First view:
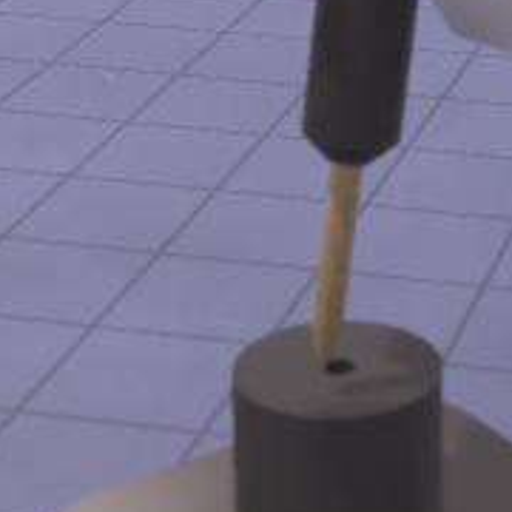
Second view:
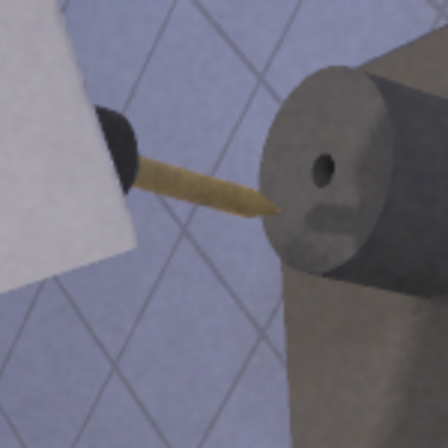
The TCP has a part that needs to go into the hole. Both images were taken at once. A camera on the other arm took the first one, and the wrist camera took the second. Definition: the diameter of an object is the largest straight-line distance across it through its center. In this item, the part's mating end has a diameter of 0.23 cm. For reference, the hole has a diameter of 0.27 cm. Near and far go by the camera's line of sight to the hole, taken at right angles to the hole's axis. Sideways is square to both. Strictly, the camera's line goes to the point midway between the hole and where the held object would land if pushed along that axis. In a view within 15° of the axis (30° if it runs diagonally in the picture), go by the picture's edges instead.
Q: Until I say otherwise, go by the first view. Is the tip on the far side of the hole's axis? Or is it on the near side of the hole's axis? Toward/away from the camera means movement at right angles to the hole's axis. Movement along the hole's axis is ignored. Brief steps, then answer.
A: The first view: tip at [322, 368], hole at [338, 367]
The second view: tip at [279, 211], hole at [323, 170]
Let g be the gap along the axis, d the offset away from the first view's camera, and s the offset to the right in the first view
s ≈ -1.2 mm
In the first view it looks -0.1 mm out along the axis: 0.89 g + 0.46 d = -0.1
In the second view it looks 4.0 mm across the axis (down is positive): -0.99 d + 0.12 s = 4.0
Solving: g = 2.1 mm, d = -4.2 mm
Answer: Near side
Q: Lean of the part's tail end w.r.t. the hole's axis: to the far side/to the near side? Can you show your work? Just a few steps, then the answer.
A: If it were straight, the part would be seen about 63° from end-on
It's seen about 65° from end-on
Its tail end leans 65 - 63 = 2° to the far side, so its tip points to the near side
Answer: Far side
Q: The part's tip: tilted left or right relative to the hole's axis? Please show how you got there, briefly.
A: Tip at [322, 368]
20 mm back along its center line: [352, 118]
If it were straight, that would be at [319, 121]
The difference has a component of 33.2 px right
At about 13.79 px/mm, that's 33.2 / 13.79 = 2.4 mm
Its tail end leans asin(2.4 / 20) = 7° that way, so its tip points left
Answer: Left
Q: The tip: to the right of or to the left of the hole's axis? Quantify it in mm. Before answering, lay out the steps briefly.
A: Tip at [322, 368], hole at [338, 367]
Gap along the axis ≈ 2.1 mm
Pushed straight in, it lands at [322, 393]
Its miss has a component of 15.6 px left
Scale that way ≈ 13.13 px/mm
Offset = 15.6 / 13.13 = 1.2 mm
Answer: Left, 1.2 mm
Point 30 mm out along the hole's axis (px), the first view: [334, 0]
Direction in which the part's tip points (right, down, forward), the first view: [-0.15, 0.96, 0.25]
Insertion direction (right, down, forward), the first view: [-0.03, 0.95, 0.31]
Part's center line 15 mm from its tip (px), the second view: [141, 172]
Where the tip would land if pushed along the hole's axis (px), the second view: [298, 216]
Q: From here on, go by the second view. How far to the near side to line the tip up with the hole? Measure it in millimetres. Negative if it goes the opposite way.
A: 1.8
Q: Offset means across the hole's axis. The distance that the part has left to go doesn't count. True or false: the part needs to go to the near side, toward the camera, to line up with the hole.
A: True
